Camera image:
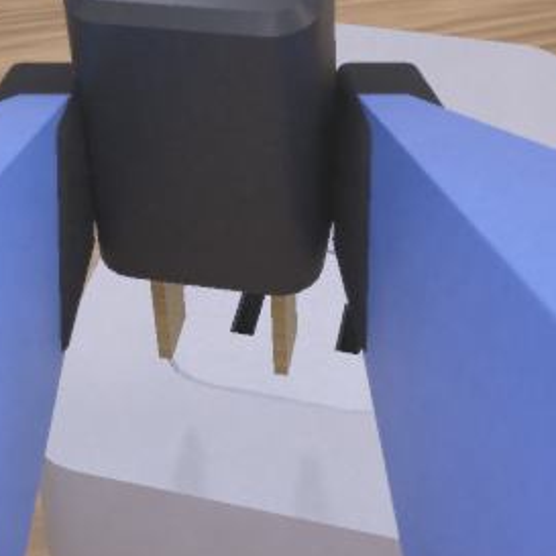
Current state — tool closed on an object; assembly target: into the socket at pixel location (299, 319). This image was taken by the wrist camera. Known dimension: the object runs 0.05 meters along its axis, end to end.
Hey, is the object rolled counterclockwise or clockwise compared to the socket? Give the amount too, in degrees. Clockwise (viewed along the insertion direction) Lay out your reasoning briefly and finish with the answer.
Across its leading end, its midline runs from (166, 337) to (292, 355)
Matched to the socket, that would run from (167, 336) to (292, 356)
So it's rolled about 2° counterclockwise
Final answer: Counterclockwise, 2 deg
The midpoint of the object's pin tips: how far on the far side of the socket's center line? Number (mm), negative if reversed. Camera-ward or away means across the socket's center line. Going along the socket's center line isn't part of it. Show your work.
Leading end at (228, 346), socket at (299, 319)
Gap along the axis ≈ 7.8 mm
Pushed straight in, it lands at (230, 394)
Its miss has a component of 75.8 px to the near side
Scale that way ≈ 6.7 px/mm
Offset = 75.8 / 6.7 = 11.3 mm
Final answer: -11.3
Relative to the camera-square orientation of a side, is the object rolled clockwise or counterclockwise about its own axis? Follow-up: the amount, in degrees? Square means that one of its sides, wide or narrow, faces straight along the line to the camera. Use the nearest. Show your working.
Across its leading end, its midline runs from (166, 337) to (292, 355)
Square to the camera, that would run from (164, 351) to (293, 341)
So it's rolled about 15° clockwise
Final answer: Clockwise, 15 deg
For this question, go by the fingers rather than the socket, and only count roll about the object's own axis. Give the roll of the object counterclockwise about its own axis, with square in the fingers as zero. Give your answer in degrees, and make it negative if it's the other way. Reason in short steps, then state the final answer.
Across its leading end, its midline runs from (166, 337) to (292, 355)
Square in the fingers, that would run from (164, 348) to (293, 343)
So it's rolled about 13° clockwise
Final answer: -13
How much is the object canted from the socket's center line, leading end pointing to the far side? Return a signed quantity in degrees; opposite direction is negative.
+1
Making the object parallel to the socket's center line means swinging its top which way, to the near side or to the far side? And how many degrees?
Far side, 1 deg
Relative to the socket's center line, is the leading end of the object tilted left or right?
Right
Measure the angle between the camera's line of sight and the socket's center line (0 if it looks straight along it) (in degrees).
43 deg
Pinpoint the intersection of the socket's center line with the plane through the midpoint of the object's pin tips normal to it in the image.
(300, 271)
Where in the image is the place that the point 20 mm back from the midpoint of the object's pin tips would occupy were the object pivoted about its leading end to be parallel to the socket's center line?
(225, 208)
